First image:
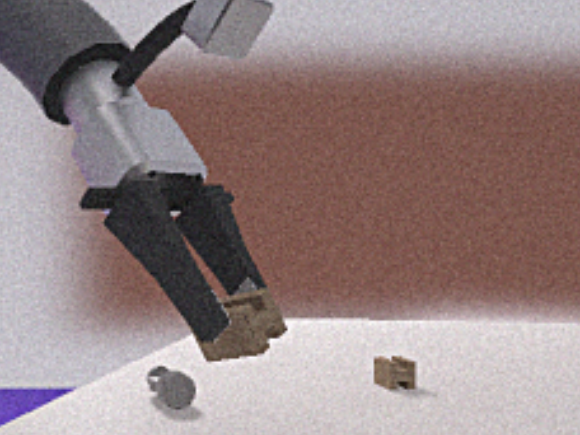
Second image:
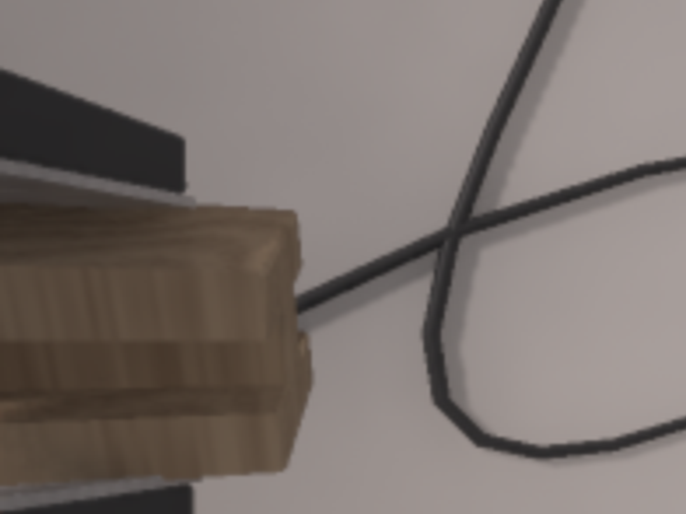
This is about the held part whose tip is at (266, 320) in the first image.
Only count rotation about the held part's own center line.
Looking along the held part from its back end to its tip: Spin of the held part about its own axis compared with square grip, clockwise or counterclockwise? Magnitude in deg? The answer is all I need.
24° clockwise
